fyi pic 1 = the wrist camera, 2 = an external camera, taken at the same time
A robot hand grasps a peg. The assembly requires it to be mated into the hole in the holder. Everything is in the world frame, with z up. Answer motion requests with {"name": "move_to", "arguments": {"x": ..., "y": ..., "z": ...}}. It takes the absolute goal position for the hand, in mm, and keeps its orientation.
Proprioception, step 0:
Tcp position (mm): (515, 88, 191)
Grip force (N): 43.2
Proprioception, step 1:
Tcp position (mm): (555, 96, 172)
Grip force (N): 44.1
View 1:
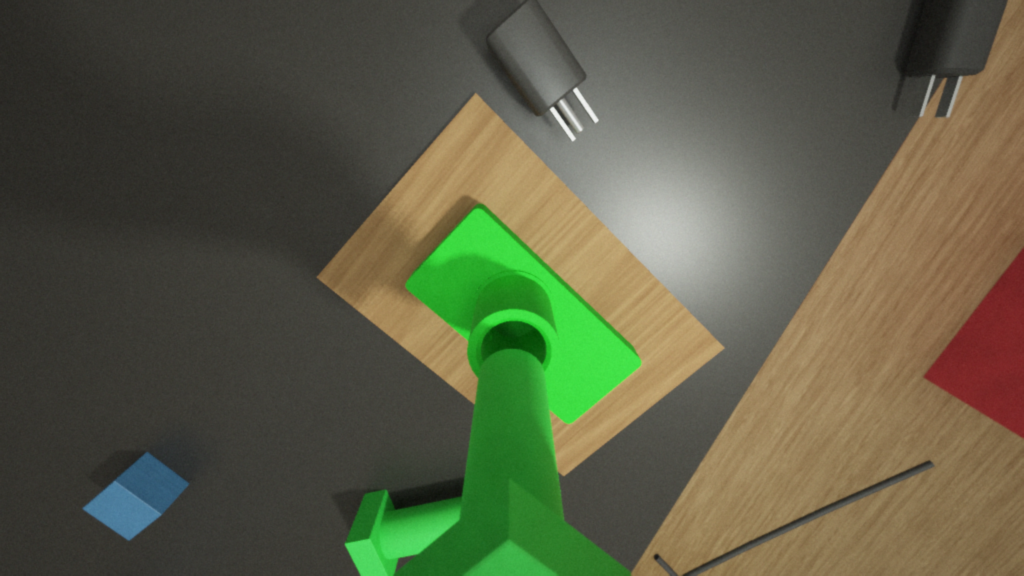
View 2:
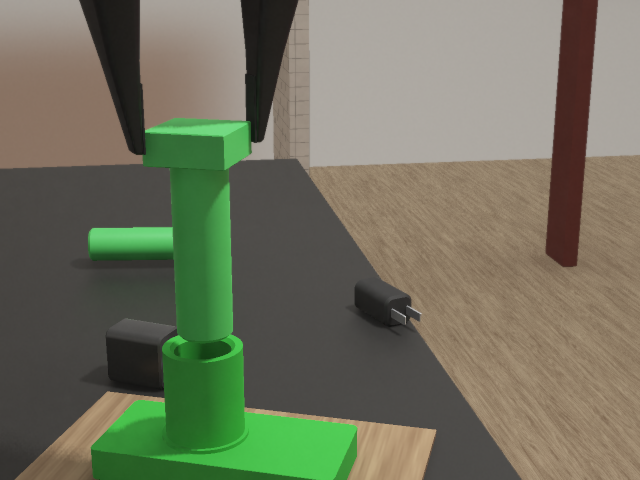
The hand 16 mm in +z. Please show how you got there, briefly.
Now at (555, 96, 172)
Move by (0, 0, 16)
x: 555 + 0 = 555
y: 96 + 0 = 96
z: 172 + 16 = 188
So: {"name": "move_to", "arguments": {"x": 555, "y": 96, "z": 188}}

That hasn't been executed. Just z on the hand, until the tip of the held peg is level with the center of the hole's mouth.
{"name": "move_to", "arguments": {"x": 555, "y": 96, "z": 163}}

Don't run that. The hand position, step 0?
(515, 88, 191)
